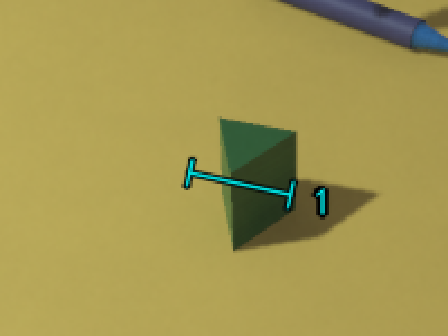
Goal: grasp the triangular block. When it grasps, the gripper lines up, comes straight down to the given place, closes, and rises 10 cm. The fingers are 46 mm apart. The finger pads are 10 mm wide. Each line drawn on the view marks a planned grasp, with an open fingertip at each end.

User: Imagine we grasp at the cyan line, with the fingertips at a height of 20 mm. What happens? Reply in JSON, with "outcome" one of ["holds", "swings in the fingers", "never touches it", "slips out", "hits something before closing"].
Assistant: {"outcome": "holds"}
